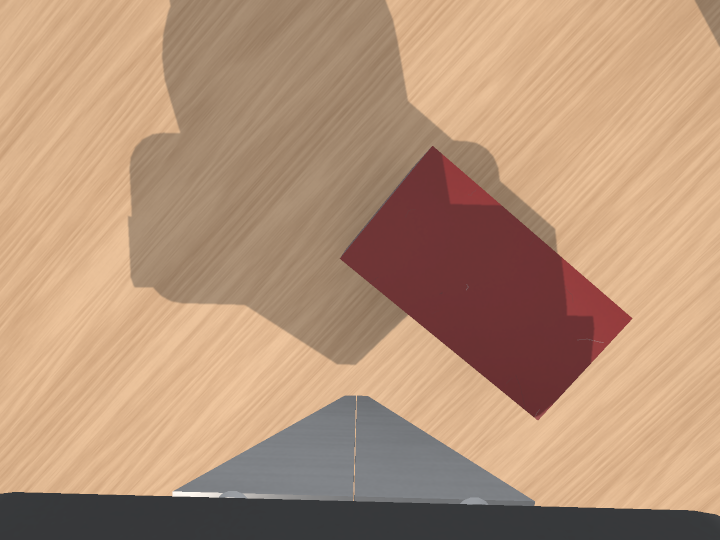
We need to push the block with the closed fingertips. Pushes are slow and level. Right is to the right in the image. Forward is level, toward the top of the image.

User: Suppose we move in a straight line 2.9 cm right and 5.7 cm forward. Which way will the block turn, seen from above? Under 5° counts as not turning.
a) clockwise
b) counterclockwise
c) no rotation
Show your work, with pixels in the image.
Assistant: The push goes from [355, 421] to [472, 207].
In the image, it goes mostly up.
The center of mass is at [468, 279]. Projected to the push's height, it's at [475, 283].
The push's line passes left of the center of mass.
Pushing up, left of the center of mass, turns it clockwise.
Answer: a

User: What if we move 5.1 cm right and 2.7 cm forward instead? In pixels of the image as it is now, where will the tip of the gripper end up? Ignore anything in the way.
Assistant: [550, 322]

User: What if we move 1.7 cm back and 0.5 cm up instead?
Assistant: [355, 493]
